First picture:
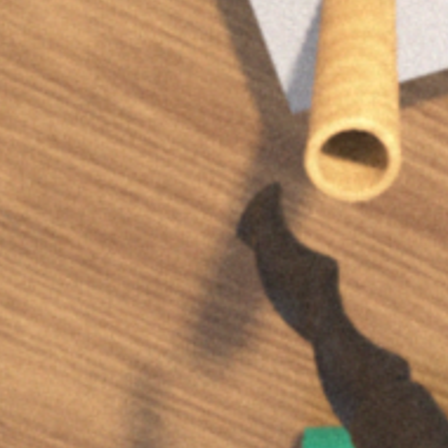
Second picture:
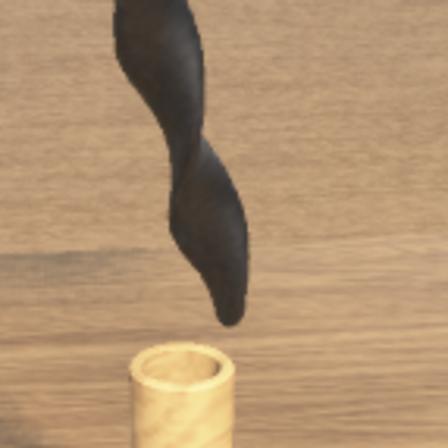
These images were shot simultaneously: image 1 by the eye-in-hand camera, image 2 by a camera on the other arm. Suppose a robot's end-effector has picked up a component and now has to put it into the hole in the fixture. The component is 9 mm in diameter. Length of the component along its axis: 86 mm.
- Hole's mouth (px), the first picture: (352, 162)
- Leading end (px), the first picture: (259, 211)
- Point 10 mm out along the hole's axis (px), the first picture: (351, 200)
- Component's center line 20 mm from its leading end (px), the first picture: (306, 285)
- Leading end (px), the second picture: (229, 303)
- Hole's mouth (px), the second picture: (181, 364)
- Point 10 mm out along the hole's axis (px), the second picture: (181, 283)
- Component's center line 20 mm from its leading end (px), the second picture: (190, 164)
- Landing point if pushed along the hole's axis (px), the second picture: (229, 322)
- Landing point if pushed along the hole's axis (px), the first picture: (261, 201)
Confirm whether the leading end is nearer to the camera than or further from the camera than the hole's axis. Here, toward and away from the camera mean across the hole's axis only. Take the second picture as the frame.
Further
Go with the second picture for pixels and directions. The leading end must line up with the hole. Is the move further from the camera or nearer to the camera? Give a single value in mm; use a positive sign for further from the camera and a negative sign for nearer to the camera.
-11.8
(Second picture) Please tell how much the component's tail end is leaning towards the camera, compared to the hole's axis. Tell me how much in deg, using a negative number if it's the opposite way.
+15
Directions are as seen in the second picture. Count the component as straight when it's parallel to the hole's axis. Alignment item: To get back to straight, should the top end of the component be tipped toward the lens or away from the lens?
The top end should be tipped 15° away from the lens.
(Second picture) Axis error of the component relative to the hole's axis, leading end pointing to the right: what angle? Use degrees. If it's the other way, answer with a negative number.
+14
